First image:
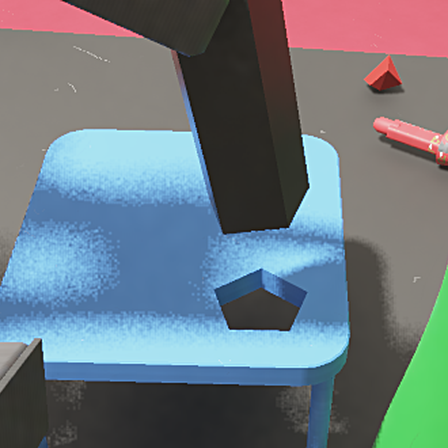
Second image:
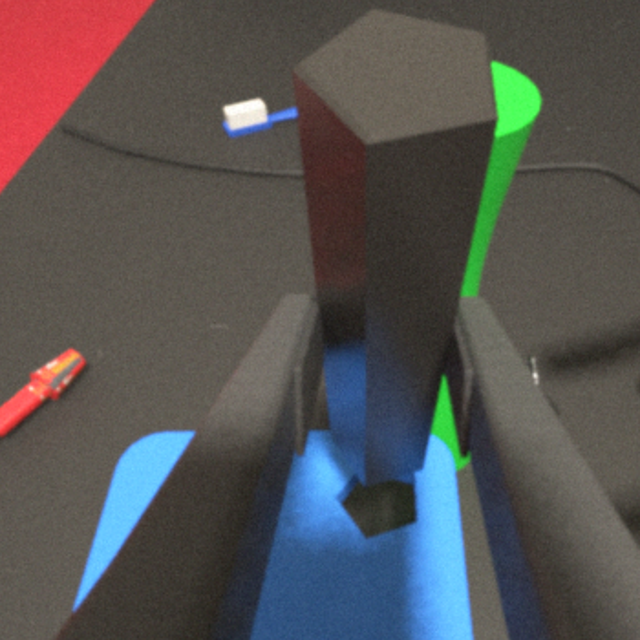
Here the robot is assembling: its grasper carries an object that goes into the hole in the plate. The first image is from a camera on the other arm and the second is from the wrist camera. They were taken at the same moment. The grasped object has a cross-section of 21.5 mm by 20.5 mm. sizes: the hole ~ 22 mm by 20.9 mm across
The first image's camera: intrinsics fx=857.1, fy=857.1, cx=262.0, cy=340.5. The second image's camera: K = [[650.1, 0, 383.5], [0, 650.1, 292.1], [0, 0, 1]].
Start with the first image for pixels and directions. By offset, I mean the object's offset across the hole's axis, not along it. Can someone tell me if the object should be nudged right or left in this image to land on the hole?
It should be nudged right.
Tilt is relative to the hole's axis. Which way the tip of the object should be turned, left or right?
It should be turned to the left.
